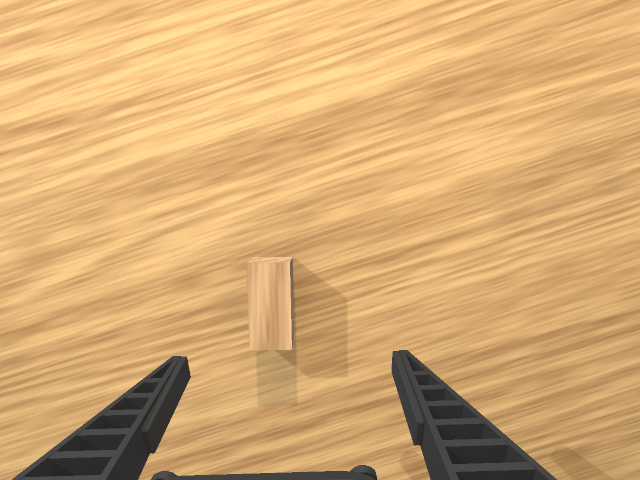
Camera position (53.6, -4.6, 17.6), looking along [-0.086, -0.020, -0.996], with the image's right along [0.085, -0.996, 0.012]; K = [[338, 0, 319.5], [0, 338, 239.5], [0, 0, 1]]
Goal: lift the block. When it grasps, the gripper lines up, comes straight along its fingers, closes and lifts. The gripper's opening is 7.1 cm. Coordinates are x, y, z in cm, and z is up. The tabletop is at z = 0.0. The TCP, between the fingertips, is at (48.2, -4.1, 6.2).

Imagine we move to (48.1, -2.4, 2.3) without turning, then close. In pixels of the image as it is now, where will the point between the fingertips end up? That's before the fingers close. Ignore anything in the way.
(259, 325)

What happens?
The fingers miss it, and close on air.
